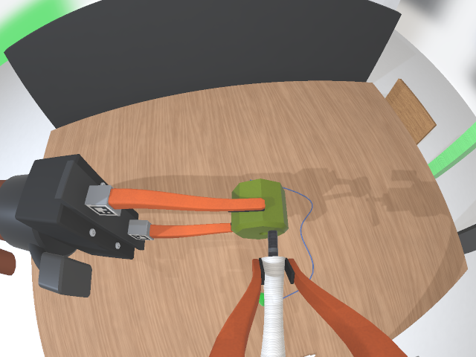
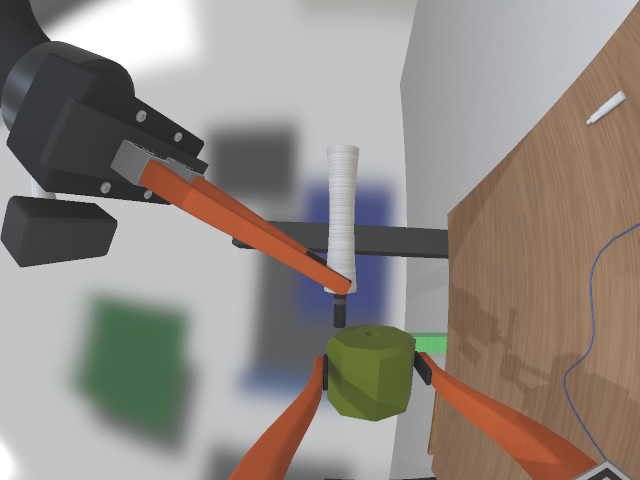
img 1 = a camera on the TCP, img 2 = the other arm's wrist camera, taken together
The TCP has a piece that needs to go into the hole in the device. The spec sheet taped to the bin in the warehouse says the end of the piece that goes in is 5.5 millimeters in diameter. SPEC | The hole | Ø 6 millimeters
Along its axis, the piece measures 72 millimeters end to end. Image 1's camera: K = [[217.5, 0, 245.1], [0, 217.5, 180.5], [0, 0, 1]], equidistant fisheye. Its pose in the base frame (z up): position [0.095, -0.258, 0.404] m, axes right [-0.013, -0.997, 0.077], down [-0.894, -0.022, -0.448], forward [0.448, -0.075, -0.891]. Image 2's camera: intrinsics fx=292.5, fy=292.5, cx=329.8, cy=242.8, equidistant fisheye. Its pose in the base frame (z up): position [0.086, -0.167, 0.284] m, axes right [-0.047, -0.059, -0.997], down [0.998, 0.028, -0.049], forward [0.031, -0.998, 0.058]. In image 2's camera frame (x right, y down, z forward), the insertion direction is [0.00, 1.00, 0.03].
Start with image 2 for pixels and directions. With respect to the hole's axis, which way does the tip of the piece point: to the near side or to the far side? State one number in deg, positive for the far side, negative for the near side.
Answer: 1.7

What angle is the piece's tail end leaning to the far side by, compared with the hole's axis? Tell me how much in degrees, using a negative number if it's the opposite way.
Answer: -1.7

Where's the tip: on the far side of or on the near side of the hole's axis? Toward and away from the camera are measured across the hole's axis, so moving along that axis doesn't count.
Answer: far side

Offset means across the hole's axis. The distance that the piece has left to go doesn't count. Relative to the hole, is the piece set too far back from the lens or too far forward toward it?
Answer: Too far back from the lens, 2.4 mm.

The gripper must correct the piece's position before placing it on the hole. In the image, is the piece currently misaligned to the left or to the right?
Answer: To the left

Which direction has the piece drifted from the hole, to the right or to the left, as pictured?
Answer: It has drifted to the left.

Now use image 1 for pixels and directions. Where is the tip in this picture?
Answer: (272,231)

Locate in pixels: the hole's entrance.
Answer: (263,233)

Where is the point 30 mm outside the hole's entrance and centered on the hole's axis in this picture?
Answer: (265,281)

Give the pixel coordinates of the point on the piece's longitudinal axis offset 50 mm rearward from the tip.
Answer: (273,320)

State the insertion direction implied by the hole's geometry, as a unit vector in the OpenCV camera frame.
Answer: [-0.02, -0.87, 0.49]

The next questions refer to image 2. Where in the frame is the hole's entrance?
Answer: (372,334)

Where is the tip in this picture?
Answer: (339,326)

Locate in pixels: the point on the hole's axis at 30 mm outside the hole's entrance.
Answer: (374,260)

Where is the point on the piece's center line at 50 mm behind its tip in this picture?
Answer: (342,203)

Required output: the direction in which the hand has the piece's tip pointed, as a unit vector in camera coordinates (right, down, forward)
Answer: [-0.02, 1.00, 0.06]

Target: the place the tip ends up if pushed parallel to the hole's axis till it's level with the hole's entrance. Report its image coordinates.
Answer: (339,331)

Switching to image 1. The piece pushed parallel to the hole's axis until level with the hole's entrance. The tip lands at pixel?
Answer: (272,227)

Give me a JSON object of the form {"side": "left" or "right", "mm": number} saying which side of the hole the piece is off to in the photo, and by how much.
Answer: {"side": "right", "mm": 5.3}

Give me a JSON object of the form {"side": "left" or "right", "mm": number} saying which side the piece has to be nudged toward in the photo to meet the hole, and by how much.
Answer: {"side": "left", "mm": 5.3}

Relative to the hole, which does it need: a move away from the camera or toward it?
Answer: away

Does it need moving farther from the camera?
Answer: Yes.
